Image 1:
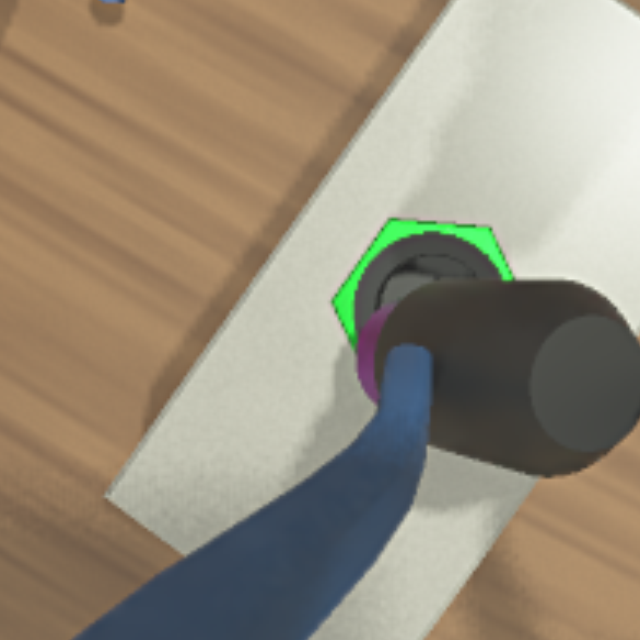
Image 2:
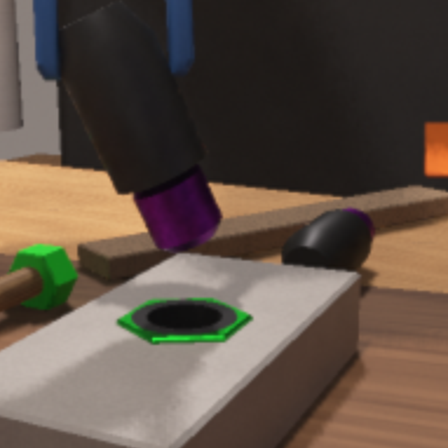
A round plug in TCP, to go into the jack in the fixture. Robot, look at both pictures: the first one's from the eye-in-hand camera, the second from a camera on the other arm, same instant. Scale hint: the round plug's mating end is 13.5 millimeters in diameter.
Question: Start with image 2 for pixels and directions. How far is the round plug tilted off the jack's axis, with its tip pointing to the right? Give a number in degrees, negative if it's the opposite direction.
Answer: 23
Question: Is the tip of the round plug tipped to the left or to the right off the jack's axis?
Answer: Right
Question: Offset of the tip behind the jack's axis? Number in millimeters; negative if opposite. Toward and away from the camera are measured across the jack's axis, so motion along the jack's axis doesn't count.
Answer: 5.2
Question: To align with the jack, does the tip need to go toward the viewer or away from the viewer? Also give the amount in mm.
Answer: 5.2 mm toward
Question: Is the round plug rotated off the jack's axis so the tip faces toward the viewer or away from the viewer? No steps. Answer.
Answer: Away
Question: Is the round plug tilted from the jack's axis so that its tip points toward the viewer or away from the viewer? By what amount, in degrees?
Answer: 3° away
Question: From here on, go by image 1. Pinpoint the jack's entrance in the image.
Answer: (431, 310)
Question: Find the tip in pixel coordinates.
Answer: (406, 356)
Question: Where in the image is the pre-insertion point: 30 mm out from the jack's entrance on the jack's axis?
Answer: (425, 316)
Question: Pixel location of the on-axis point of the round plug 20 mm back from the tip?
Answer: (478, 367)
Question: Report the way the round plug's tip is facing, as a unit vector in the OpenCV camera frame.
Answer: [-0.39, 0.12, 0.91]
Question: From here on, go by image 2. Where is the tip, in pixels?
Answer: (193, 240)
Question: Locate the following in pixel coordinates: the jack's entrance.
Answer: (184, 316)
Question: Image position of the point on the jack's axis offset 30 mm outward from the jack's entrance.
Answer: (181, 151)
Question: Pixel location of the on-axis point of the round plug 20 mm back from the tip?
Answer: (147, 141)
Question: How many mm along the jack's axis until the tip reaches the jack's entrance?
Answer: 12.9 mm
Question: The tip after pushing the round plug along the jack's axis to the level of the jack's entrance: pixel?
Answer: (193, 306)
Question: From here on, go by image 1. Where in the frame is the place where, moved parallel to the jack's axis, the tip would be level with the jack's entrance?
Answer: (410, 351)
